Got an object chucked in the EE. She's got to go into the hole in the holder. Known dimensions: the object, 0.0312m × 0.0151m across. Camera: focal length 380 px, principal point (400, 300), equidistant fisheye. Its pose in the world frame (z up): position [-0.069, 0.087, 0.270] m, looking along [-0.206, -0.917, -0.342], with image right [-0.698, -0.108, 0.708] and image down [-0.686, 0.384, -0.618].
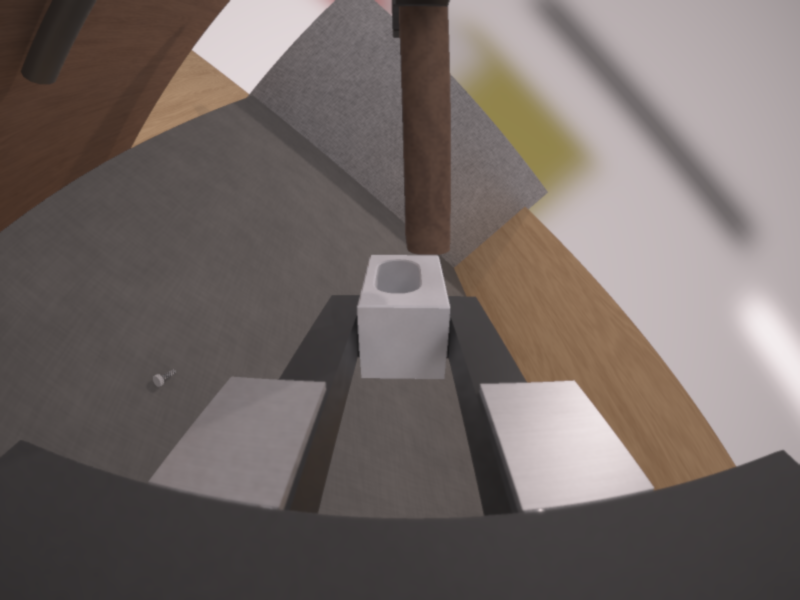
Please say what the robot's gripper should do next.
Roll the object 2° clockwise, as seen from its tail end. Move the object 11 mm left and 3 mm away from the camera. Then slide it straight in.
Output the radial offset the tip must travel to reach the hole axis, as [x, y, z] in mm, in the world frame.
[7.8, -2.4, -7.5]
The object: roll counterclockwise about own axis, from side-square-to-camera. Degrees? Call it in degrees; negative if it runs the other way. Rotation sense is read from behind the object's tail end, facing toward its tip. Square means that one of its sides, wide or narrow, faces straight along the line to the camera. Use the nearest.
5
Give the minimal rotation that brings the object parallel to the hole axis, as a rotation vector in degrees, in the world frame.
[0, -2, 0]
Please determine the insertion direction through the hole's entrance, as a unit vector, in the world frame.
[-0.70, -0.07, -0.71]
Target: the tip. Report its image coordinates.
(426, 241)
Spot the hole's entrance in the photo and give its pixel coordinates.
(397, 274)
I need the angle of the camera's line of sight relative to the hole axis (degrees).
67°
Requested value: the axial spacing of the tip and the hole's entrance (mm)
15 mm
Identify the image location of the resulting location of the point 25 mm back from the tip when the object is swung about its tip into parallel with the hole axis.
(428, 173)
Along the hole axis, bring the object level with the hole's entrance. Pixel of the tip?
(425, 278)
